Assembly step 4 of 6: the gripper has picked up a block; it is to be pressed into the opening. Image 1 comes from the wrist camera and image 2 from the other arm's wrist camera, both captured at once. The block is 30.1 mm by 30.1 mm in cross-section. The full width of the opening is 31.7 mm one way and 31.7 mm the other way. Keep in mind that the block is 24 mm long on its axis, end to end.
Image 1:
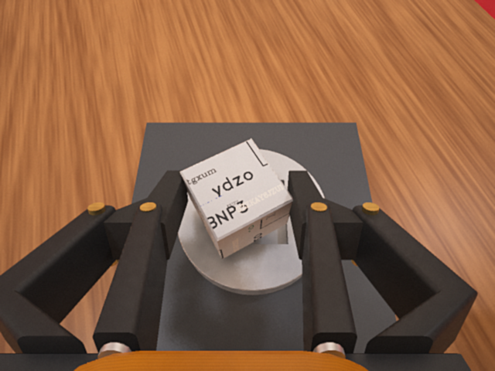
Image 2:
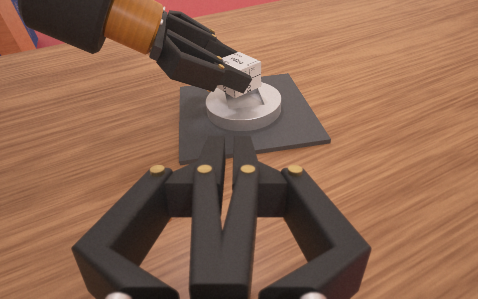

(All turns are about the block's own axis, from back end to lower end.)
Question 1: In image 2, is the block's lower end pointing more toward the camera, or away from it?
away
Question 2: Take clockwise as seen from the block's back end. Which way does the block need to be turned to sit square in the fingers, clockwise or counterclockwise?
clockwise
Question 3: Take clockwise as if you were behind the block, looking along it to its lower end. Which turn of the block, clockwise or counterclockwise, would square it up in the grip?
clockwise
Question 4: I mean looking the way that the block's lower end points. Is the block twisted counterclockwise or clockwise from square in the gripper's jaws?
counterclockwise
